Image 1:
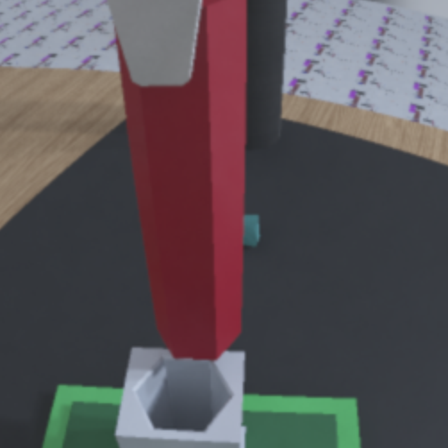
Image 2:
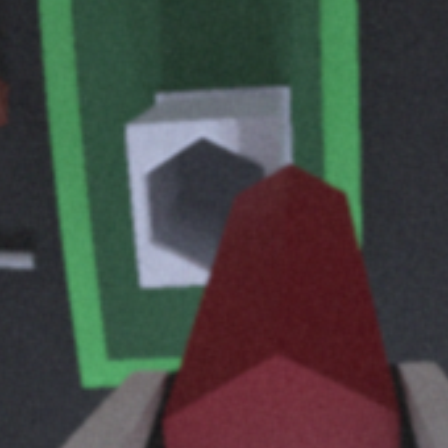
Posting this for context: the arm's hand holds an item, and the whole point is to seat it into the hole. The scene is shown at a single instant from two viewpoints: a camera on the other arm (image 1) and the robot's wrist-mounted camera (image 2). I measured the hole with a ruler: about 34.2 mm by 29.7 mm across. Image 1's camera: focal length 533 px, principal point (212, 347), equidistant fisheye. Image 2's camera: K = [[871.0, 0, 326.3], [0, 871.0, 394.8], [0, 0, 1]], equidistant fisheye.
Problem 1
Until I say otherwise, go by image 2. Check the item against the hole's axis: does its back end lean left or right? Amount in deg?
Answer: 0 deg
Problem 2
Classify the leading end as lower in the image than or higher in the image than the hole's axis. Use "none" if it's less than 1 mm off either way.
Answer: lower
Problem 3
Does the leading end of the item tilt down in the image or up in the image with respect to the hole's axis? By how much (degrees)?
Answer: 0 deg
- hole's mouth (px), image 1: (182, 392)
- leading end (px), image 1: (198, 330)
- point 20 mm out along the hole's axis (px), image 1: (178, 358)
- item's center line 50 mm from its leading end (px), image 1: (191, 222)
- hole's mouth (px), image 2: (206, 203)
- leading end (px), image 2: (291, 224)
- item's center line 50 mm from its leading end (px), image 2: (289, 289)
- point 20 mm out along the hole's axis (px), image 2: (197, 223)
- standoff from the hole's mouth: 8.6 mm
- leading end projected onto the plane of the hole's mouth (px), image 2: (292, 216)
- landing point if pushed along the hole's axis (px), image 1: (199, 344)
